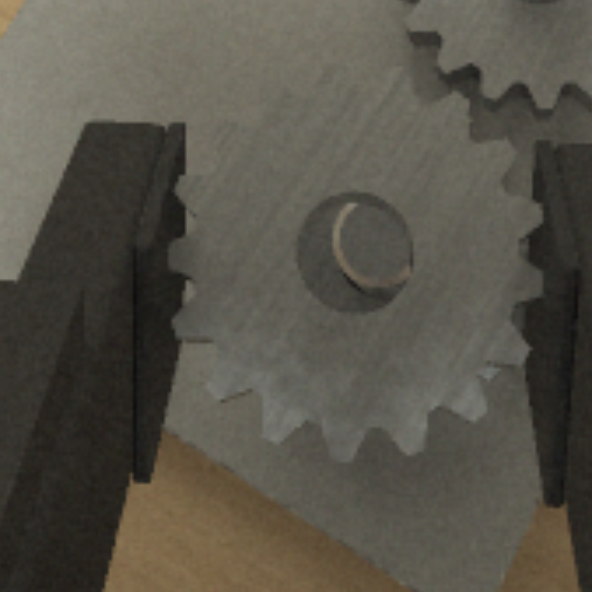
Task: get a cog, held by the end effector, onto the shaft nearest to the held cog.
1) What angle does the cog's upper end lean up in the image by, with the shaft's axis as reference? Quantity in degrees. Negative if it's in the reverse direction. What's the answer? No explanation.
0
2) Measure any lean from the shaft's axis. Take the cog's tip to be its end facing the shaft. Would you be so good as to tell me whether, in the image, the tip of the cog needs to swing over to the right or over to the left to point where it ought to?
It needs to swing 5° over to the right.
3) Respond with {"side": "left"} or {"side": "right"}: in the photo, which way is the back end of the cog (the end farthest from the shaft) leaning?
{"side": "right"}
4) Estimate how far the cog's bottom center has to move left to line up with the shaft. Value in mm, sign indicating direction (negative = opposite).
-1
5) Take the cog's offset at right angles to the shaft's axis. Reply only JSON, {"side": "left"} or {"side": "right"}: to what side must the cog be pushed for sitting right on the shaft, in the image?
{"side": "right"}
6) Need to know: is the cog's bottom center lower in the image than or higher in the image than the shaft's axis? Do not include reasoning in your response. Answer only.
lower
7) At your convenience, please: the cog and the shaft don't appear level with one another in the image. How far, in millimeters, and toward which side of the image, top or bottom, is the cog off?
Toward the bottom, 3 mm
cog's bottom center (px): (354, 261)
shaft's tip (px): (378, 238)
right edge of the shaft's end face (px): (417, 237)
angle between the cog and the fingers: 36°
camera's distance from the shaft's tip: 15.4 cm
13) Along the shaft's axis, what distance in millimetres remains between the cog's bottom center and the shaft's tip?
Can't tell exactly from nearly end-on: about 2 to 18 mm. A side view would settle it.
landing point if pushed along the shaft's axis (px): (365, 274)
